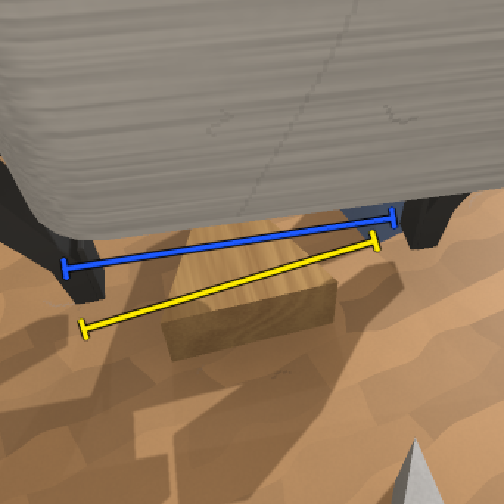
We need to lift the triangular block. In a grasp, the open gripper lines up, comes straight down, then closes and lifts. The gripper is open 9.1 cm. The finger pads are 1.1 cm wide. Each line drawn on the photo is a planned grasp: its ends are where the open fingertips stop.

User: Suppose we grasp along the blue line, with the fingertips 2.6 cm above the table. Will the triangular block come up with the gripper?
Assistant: No.
